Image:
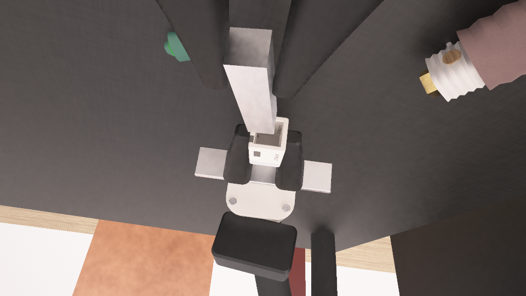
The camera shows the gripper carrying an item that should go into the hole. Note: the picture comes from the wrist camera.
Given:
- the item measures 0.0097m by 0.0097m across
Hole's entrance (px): (268, 132)
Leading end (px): (262, 120)
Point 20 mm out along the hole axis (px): (271, 111)
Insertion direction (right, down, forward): [-0.03, 0.30, 0.95]
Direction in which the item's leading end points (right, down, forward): [0.07, 0.27, 0.96]
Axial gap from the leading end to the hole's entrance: 11 mm
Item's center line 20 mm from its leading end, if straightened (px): (264, 95)
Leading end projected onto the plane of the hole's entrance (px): (261, 131)
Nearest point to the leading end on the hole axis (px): (270, 122)

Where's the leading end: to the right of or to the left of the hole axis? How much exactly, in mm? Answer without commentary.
3 mm left

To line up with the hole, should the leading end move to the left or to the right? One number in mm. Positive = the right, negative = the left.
3

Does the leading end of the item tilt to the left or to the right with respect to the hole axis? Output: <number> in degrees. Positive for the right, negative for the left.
5.6

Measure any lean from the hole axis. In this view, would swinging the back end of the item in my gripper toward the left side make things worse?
Yes

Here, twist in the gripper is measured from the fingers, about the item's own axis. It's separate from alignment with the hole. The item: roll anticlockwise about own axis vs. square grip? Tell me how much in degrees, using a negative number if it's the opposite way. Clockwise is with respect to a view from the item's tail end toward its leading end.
-2.5

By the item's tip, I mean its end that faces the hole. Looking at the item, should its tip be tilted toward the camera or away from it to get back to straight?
toward

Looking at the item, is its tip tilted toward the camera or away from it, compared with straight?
away
